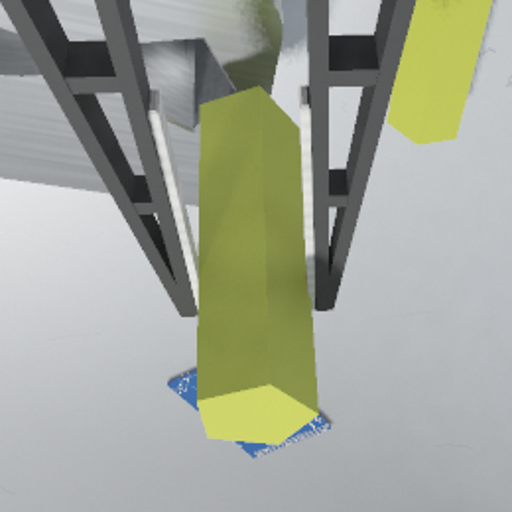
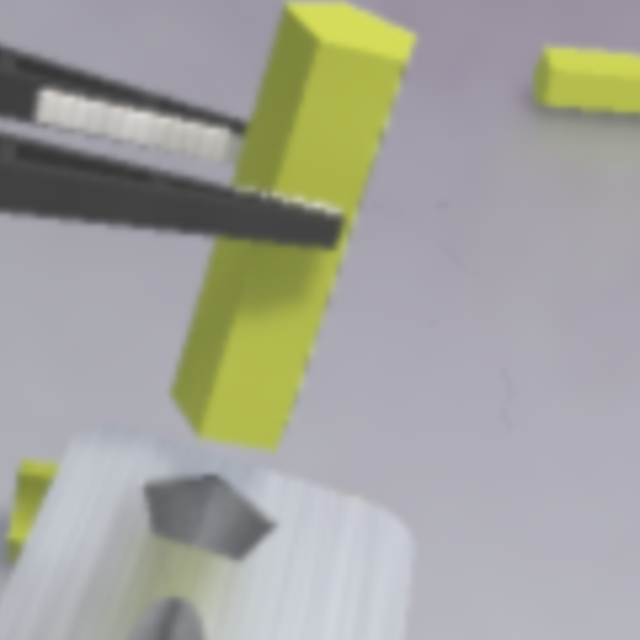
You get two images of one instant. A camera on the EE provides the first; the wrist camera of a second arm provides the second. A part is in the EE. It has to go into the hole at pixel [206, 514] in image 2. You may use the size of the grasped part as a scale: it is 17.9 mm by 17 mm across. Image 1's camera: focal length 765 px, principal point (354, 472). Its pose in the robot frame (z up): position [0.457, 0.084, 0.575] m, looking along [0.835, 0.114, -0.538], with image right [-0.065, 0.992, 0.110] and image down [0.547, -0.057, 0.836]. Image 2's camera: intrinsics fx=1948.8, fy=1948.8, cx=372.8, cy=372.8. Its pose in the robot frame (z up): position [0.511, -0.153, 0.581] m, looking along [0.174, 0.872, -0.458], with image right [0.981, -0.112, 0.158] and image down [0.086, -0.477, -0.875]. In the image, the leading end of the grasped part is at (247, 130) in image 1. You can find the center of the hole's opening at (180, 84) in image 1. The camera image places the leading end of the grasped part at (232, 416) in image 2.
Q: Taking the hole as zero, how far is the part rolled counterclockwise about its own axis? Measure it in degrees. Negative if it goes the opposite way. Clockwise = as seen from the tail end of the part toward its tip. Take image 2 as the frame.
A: 14

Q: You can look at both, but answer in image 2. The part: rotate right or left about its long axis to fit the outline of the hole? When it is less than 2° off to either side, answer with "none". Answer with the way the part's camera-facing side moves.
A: Left

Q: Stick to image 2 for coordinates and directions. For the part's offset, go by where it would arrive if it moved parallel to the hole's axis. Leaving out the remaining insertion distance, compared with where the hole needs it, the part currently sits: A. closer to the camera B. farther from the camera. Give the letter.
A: B

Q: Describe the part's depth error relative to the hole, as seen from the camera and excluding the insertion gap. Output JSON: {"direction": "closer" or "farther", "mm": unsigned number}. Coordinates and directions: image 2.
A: {"direction": "farther", "mm": 12.0}

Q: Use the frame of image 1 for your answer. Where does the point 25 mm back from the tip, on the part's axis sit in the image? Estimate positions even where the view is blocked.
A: (250, 238)

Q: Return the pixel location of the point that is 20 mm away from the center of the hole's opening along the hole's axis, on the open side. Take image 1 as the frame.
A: (177, 167)

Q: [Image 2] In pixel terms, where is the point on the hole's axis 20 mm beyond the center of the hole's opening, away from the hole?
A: (246, 392)

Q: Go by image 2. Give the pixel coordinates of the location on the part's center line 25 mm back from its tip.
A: (280, 261)

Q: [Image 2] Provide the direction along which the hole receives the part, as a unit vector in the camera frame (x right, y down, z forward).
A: [-0.31, 0.84, 0.45]

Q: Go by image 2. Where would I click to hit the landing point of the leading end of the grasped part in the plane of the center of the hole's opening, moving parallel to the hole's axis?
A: (214, 469)

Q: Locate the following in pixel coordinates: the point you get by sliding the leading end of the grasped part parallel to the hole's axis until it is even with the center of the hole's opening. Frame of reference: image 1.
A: (247, 94)
